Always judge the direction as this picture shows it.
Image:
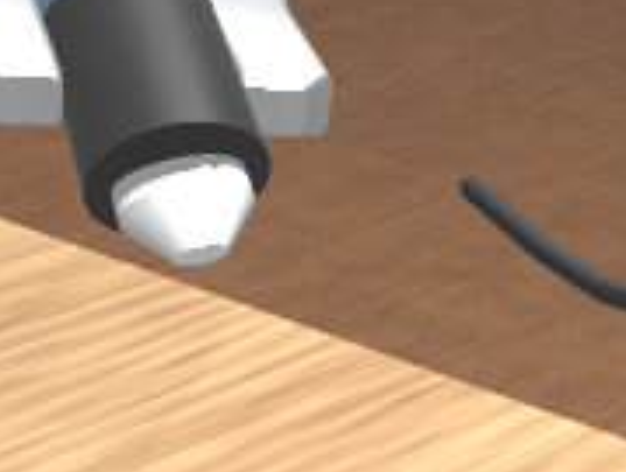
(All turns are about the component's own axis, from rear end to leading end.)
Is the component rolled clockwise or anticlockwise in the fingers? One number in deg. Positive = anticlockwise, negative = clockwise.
16
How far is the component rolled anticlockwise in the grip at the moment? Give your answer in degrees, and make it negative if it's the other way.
16
